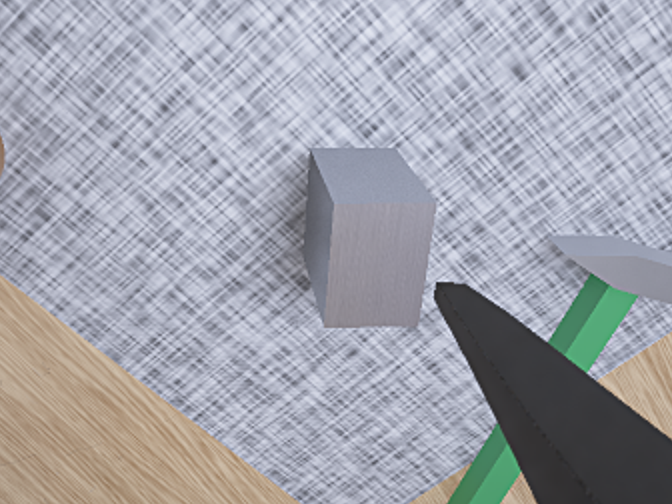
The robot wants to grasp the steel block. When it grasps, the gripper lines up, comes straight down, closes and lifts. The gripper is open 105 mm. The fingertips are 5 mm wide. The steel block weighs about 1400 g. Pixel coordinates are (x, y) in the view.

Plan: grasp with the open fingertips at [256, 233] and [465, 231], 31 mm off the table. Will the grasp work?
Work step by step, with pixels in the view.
Way in: clear.
The fingers overlap it by 33 mm from their tips.
Width at the pads: 44 mm
Once gripped, the pads press on it head-on.
Weight: about 1400 g
Center of mass: [361, 232], 2 mm horizontally from the middle of where it's gripped
The pads can hold that.
Answer: Yes.
